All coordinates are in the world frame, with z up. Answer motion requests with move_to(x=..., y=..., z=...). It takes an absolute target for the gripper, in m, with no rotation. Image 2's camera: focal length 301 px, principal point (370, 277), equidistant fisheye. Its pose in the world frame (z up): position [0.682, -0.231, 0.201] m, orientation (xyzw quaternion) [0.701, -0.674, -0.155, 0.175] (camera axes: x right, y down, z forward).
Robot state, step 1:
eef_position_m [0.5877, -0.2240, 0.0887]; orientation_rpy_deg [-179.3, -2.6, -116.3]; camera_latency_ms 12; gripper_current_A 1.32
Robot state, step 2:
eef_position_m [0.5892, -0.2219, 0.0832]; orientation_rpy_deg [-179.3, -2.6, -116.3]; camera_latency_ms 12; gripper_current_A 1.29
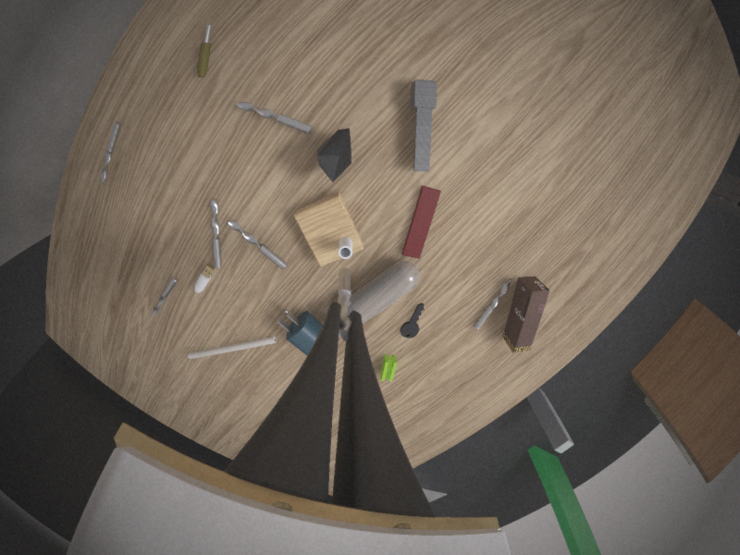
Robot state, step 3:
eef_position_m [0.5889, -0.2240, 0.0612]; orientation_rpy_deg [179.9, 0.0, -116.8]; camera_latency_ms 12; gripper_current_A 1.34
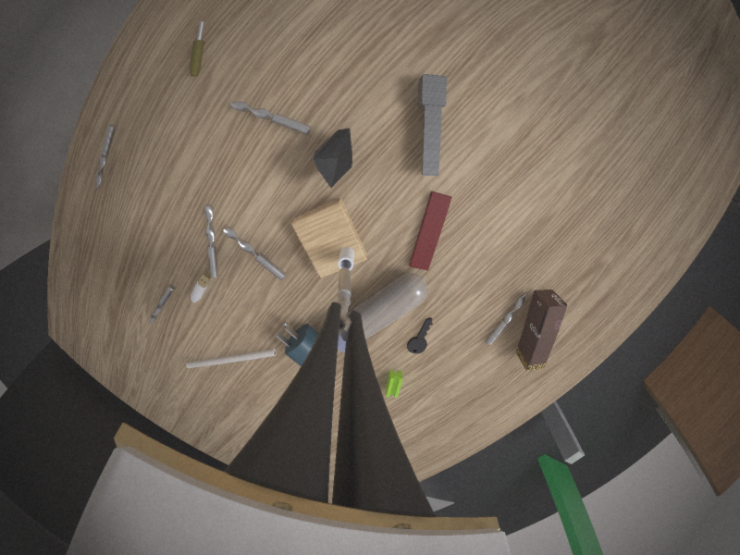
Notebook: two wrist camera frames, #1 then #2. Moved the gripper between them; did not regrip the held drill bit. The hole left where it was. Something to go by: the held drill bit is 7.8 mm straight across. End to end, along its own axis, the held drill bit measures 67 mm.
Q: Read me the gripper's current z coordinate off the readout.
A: 0.0612 m
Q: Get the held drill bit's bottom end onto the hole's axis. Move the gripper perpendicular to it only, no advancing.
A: move_to(x=0.5895, y=-0.2243, z=0.0612)
